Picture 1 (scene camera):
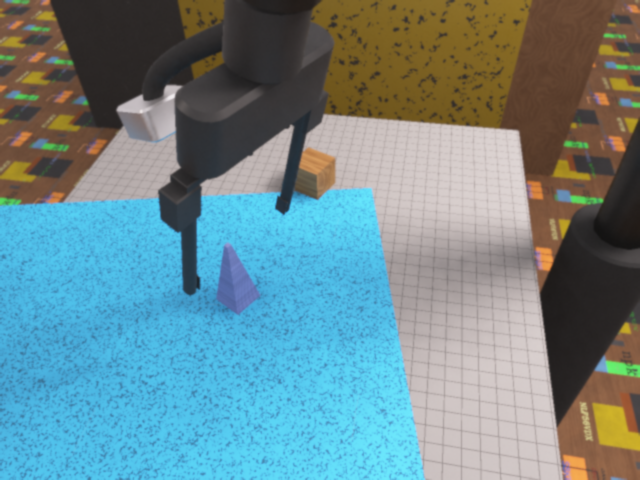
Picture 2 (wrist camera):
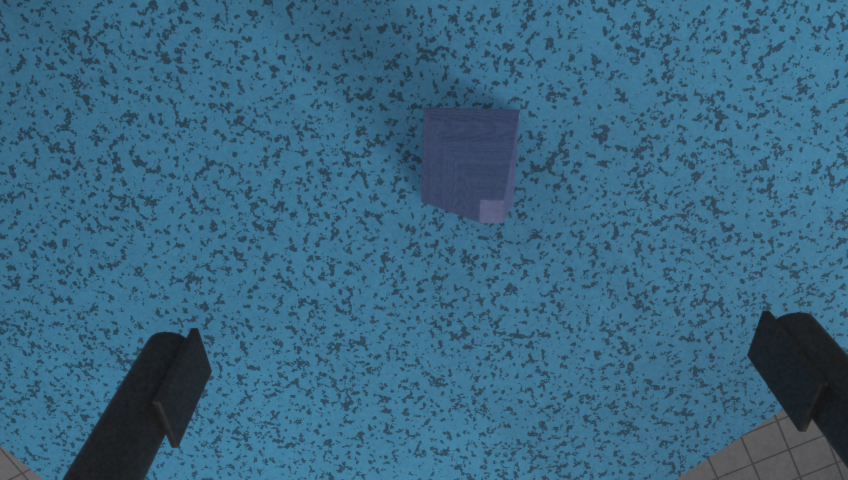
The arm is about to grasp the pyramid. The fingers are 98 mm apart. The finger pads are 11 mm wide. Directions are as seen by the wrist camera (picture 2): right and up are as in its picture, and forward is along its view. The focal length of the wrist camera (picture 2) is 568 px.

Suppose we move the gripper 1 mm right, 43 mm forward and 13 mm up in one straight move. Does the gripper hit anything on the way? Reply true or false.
false
